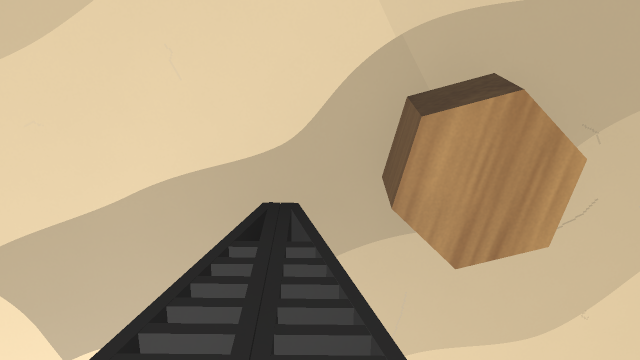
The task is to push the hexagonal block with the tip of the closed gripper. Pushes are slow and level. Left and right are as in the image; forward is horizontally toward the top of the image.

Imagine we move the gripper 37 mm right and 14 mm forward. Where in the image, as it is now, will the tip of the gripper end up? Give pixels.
[419, 183]

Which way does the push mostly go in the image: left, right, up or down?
right

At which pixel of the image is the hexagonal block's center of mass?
[475, 168]

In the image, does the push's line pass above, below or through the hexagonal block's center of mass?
Through it

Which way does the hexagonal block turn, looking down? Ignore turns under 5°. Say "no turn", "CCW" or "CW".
no turn
